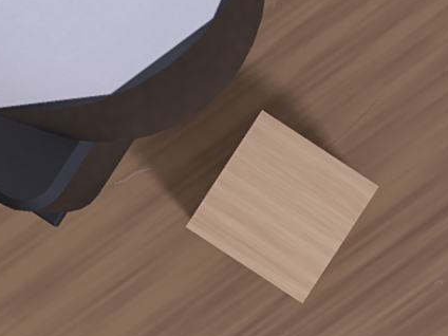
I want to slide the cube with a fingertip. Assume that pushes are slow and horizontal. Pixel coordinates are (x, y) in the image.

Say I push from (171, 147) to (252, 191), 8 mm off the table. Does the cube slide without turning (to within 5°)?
Yes
